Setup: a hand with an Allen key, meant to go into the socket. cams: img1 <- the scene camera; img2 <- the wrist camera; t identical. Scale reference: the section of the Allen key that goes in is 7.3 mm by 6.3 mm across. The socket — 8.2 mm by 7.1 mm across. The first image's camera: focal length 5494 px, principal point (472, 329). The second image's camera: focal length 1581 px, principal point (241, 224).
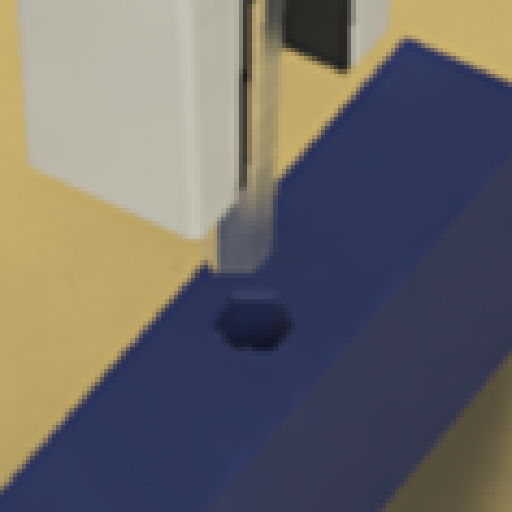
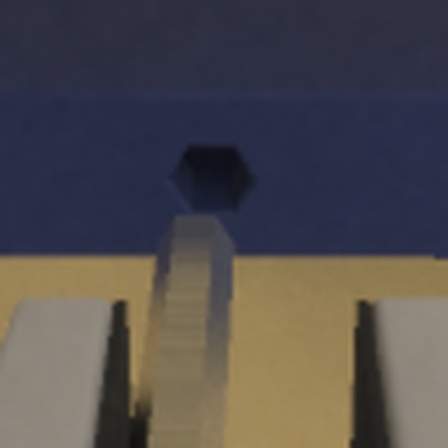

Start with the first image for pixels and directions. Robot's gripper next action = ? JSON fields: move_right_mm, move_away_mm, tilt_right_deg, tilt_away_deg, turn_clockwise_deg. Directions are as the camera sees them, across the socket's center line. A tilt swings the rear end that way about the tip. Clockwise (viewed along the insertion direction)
{"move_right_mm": 2.1, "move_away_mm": -2.7, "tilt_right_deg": 0, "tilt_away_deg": -1, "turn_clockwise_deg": 0}
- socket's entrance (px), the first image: (254, 321)
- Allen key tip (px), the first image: (235, 254)
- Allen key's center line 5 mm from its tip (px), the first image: (236, 218)
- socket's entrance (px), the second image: (211, 179)
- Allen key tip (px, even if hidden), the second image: (196, 242)
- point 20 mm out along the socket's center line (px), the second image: (205, 283)
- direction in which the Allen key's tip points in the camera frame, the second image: [0.02, -0.47, 0.88]
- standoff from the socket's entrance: 6.8 mm
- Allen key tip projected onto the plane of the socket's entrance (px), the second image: (198, 208)
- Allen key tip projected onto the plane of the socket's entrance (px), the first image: (233, 301)
